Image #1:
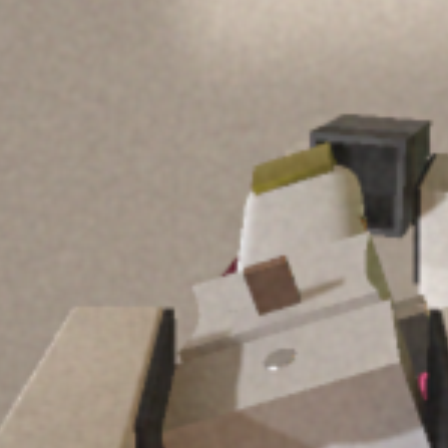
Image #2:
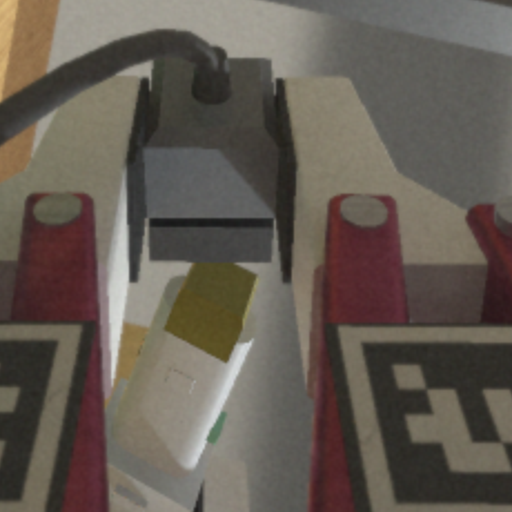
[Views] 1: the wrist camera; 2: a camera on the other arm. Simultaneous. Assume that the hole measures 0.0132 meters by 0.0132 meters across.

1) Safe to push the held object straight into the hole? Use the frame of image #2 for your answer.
No. Swing the held object's tail end 18° to the right and 11° away from the viewer, pivoting on its tip. Roll it 19° clockwise, as seen from its tail end. Move the held object 2 mm to the left and 5 mm toward the viewer. Then guide it straight in.
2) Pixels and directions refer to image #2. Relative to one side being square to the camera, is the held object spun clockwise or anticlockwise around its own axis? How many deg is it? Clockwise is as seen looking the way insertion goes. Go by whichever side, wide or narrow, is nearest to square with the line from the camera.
clockwise, 1°
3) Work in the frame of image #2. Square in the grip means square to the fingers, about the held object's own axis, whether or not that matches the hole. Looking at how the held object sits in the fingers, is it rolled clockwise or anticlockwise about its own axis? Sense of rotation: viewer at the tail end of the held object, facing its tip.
anticlockwise
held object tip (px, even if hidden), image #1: (303, 185)
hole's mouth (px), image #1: (355, 184)
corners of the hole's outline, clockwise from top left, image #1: (319, 143), (394, 150), (390, 226), (317, 218)
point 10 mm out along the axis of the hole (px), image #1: (339, 197)
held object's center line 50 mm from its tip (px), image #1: (302, 371)
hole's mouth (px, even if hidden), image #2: (210, 211)
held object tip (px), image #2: (222, 280)
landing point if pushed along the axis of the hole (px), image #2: (224, 187)
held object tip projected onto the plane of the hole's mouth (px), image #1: (344, 158)
